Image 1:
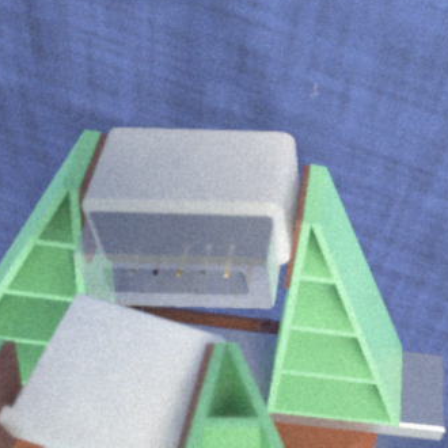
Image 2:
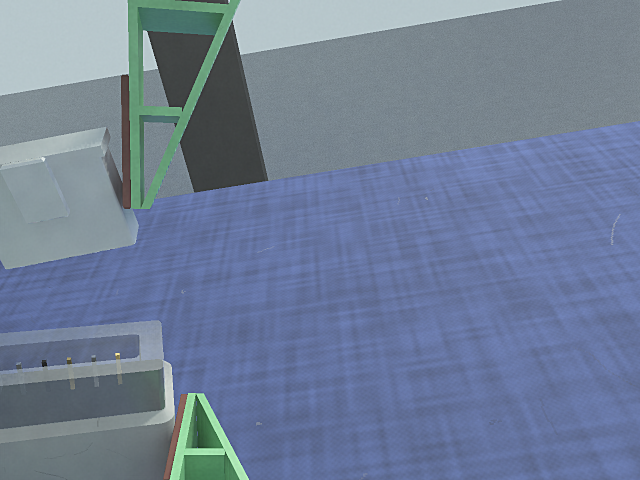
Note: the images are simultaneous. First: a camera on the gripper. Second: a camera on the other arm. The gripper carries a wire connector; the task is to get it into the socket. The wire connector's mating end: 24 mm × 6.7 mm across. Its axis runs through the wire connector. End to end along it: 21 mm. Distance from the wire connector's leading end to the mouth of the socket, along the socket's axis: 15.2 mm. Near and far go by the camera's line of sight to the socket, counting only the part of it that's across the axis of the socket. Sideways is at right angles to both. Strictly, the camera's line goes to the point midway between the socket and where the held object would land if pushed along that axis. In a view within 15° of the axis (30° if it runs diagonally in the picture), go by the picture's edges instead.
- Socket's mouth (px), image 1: (176, 282)
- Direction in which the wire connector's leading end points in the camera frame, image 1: [0.25, -0.76, 0.60]
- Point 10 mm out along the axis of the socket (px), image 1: (164, 331)
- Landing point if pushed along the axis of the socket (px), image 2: (82, 316)

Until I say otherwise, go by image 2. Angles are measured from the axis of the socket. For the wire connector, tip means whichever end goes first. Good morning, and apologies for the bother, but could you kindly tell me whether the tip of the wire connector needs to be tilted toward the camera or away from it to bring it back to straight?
Toward
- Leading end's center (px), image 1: (153, 322)
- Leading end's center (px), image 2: (74, 247)
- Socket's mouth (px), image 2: (68, 351)

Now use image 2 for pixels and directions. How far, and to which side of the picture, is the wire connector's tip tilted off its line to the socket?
15° to the right

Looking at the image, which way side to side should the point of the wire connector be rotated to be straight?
Left
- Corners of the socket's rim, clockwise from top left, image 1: (101, 267), (244, 271), (249, 295), (111, 292)
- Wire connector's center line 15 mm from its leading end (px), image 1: (107, 416)

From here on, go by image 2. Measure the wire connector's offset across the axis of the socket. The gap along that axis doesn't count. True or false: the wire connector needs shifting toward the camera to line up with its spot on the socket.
True
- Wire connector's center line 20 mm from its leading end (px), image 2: (29, 153)
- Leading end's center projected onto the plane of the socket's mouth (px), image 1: (174, 243)

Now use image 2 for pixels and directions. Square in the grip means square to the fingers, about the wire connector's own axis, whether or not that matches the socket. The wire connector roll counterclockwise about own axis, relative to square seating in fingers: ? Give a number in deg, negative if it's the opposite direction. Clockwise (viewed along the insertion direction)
-4

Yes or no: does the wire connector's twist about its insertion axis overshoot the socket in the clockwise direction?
Yes

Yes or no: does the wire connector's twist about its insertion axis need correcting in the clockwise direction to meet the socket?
No

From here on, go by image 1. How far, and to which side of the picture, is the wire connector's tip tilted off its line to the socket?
11° to the right

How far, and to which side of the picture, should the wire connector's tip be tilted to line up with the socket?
11° to the left
